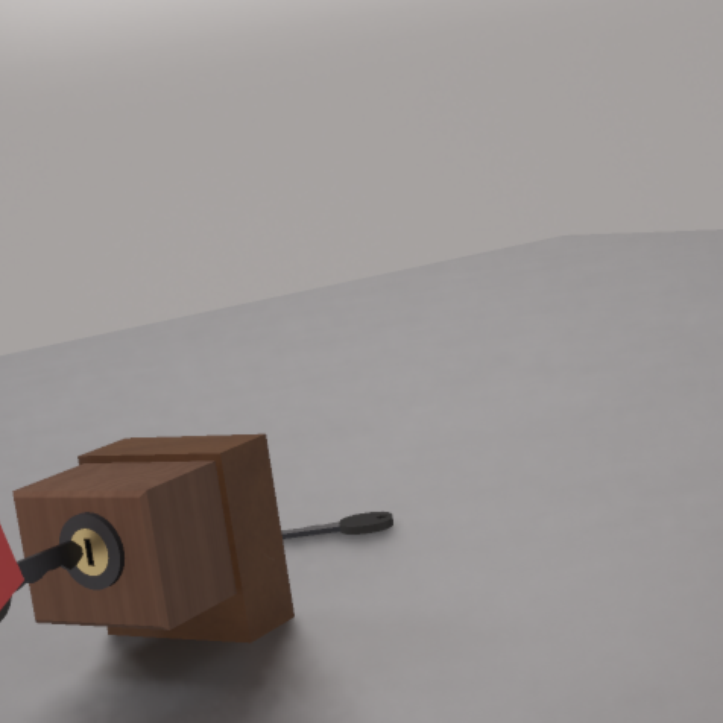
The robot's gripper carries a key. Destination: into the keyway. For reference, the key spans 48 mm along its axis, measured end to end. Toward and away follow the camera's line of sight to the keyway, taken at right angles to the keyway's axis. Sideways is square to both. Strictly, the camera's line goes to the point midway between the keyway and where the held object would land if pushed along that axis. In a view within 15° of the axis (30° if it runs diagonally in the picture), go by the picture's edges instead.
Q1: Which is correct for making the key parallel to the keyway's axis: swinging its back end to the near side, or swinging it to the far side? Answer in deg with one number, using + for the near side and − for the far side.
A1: 2
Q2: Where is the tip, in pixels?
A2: [80, 550]
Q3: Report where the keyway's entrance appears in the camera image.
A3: [89, 552]
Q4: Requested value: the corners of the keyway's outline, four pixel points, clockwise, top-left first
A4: [83, 538], [90, 538], [94, 566], [88, 566]
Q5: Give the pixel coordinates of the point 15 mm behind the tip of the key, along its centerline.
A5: [43, 566]
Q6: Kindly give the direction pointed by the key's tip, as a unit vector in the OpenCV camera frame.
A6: [0.59, -0.18, 0.79]
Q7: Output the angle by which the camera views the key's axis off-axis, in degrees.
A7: 46°
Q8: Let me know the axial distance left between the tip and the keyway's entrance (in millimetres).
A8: 2 mm
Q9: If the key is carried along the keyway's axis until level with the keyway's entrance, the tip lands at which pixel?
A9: [85, 548]
